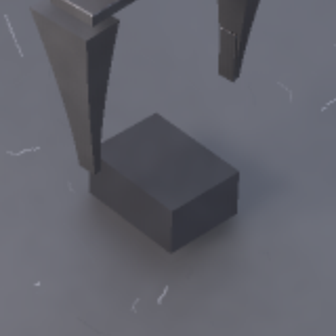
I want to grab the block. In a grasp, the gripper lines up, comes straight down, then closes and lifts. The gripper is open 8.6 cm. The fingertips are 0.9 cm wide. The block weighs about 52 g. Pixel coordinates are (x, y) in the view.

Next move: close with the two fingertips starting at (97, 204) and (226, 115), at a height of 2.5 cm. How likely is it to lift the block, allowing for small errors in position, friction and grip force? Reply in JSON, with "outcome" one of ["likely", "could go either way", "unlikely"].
{"outcome": "could go either way"}
